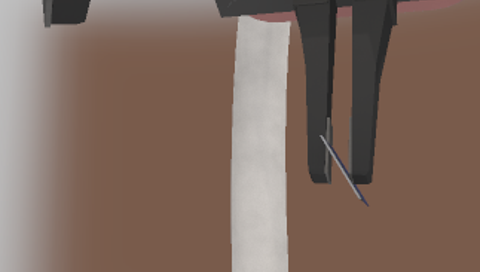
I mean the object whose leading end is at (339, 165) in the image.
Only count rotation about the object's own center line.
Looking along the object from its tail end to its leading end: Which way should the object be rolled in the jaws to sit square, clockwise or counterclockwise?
Counterclockwise
